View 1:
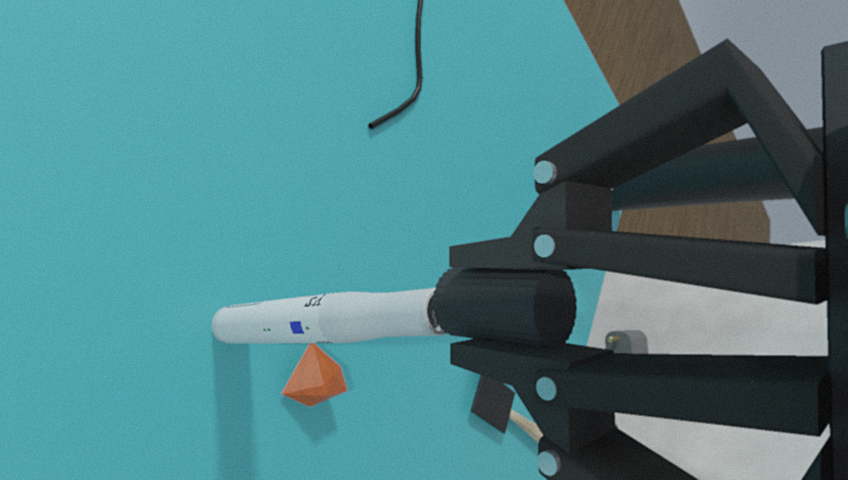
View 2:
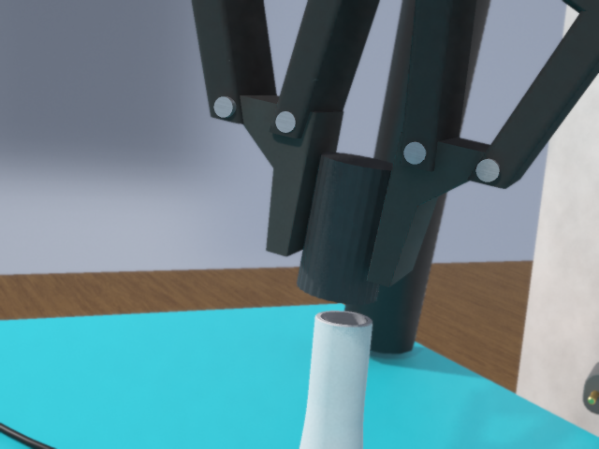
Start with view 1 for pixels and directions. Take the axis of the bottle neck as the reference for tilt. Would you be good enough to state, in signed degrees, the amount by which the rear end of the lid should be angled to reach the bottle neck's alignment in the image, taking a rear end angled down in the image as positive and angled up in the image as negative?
-6°
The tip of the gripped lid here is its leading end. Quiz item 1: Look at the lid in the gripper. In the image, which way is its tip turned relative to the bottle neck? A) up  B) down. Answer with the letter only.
A
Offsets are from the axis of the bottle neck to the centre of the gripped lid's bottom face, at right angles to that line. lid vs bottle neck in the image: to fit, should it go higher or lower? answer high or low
low
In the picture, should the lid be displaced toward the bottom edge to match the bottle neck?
Yes
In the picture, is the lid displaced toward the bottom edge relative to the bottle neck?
No
